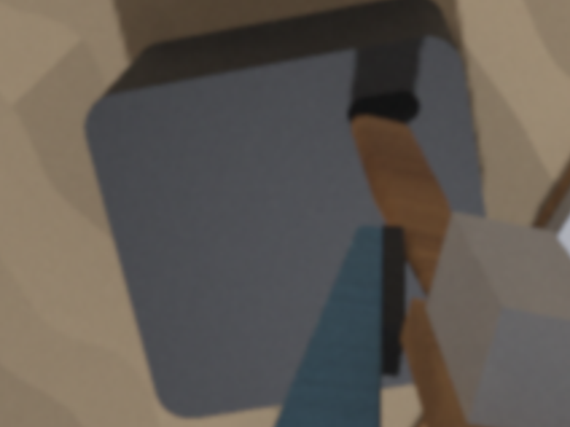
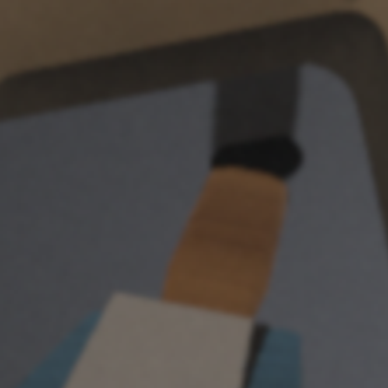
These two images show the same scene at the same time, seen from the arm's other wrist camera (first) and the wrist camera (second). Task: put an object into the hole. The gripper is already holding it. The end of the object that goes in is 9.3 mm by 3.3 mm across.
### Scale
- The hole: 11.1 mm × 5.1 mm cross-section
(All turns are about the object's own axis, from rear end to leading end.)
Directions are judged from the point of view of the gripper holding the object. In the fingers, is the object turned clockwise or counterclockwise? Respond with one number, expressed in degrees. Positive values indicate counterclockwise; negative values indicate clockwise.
-7
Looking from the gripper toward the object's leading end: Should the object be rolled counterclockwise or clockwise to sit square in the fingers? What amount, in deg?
counterclockwise, 7°
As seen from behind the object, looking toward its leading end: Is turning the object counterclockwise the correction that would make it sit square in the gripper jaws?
yes
